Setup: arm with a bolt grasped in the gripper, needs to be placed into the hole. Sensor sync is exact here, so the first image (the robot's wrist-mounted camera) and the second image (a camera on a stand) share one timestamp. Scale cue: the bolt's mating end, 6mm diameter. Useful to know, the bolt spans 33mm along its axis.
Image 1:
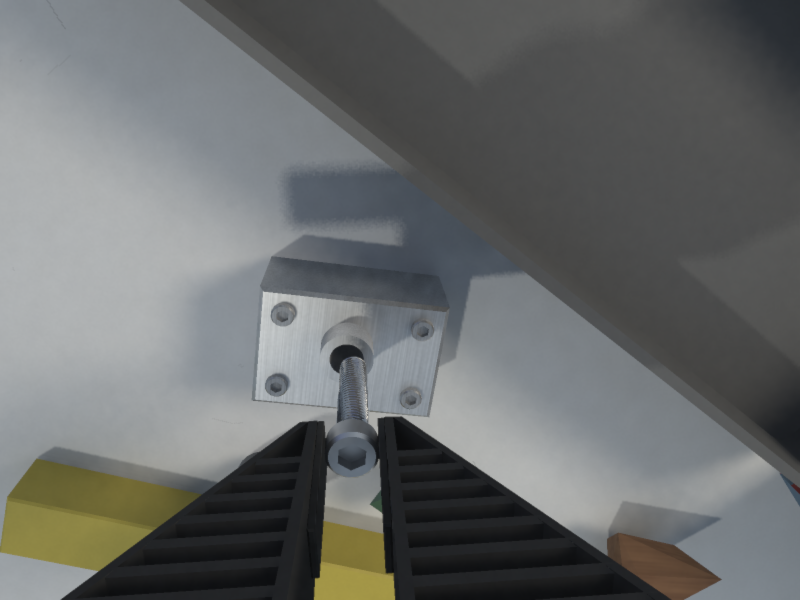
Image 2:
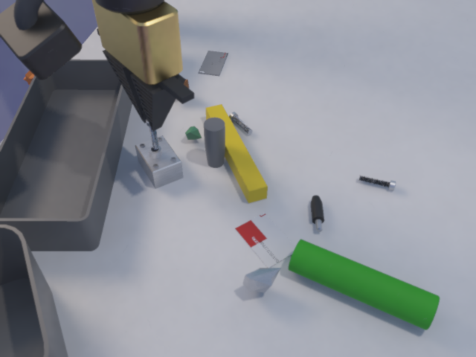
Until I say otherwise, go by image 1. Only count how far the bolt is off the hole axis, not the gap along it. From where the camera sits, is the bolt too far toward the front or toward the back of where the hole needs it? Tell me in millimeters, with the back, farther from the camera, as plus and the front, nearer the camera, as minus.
+1.9 mm
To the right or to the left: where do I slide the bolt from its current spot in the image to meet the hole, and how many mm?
To the left, 1.5 mm
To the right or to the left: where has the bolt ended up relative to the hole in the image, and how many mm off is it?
To the right, 1.5 mm
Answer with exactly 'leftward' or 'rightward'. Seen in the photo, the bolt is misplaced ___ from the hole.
rightward
